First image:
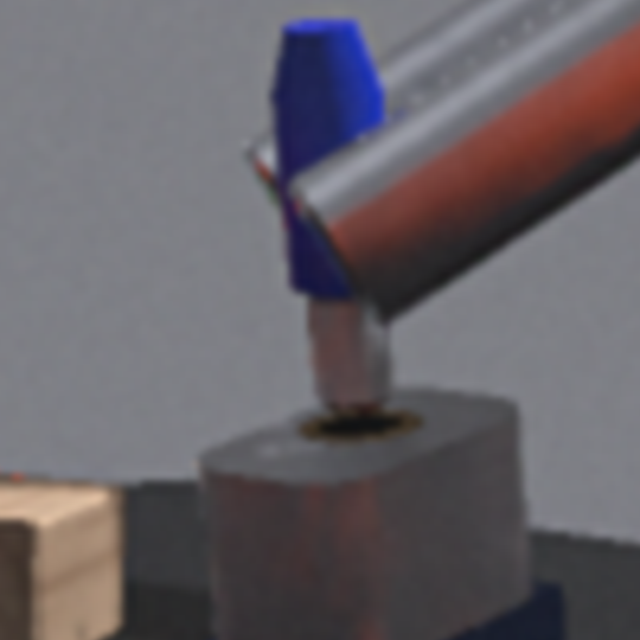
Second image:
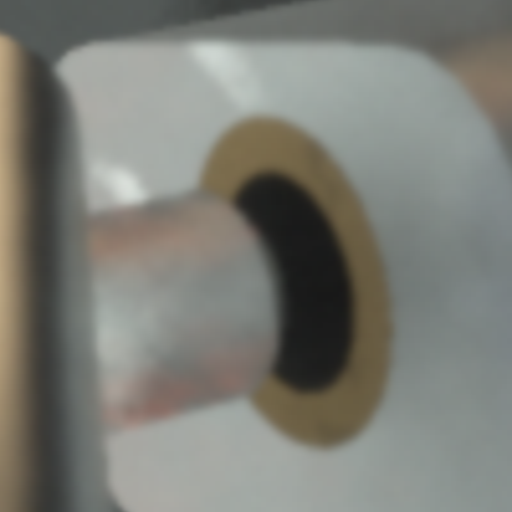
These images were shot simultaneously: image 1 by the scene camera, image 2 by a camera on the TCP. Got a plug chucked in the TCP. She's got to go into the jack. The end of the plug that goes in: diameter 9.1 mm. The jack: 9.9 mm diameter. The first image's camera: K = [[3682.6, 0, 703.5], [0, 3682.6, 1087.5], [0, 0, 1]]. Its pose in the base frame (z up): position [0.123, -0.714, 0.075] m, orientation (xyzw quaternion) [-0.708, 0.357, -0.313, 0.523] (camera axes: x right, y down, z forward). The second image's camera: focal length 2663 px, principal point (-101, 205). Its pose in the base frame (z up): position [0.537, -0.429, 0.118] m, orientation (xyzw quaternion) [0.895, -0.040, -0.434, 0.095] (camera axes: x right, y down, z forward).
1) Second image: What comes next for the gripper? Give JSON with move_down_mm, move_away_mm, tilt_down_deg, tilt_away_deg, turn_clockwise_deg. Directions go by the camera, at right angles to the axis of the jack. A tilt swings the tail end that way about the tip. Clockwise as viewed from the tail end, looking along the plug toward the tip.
{"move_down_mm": 0.3, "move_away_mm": 0.0, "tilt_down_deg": 0, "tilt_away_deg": 0, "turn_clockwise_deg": 0}
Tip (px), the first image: (356, 405)
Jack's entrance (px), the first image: (360, 425)
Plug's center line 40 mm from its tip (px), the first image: (321, 46)
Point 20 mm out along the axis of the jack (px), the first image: (343, 250)
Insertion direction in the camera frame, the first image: [0.05, 0.90, 0.43]
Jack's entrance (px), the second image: (288, 282)
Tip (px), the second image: (240, 287)
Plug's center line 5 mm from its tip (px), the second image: (141, 312)
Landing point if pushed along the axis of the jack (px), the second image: (286, 276)
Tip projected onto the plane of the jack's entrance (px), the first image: (358, 425)
